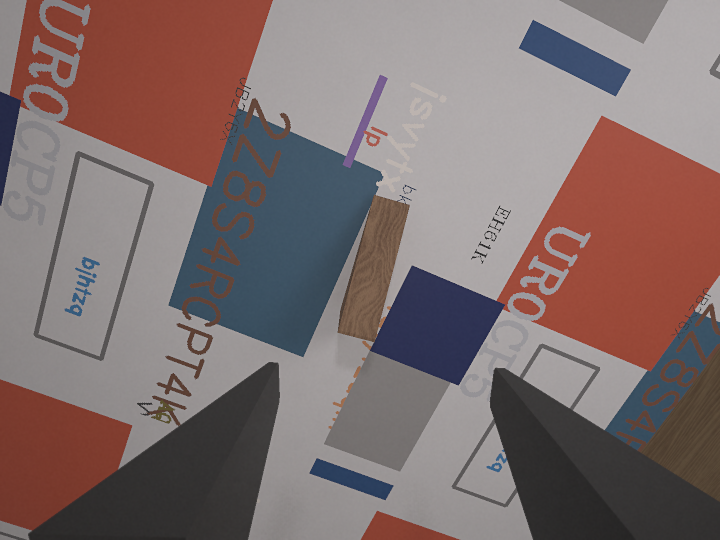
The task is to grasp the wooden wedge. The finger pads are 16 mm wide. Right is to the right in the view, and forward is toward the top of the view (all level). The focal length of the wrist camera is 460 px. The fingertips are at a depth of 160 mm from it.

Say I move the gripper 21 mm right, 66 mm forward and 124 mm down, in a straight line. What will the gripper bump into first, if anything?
Nothing

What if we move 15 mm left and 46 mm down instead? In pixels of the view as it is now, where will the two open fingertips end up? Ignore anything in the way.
(263, 324) and (429, 328)

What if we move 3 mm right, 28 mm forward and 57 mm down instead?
(304, 256) and (469, 260)

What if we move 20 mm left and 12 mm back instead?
(225, 408) and (432, 414)

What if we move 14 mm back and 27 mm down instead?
(292, 375) and (471, 379)

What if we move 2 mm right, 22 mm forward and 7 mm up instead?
(276, 333) and (508, 338)

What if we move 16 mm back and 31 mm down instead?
(294, 374) and (469, 378)

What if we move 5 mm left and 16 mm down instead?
(272, 358) and (466, 362)

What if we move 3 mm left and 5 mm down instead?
(273, 373) and (479, 378)
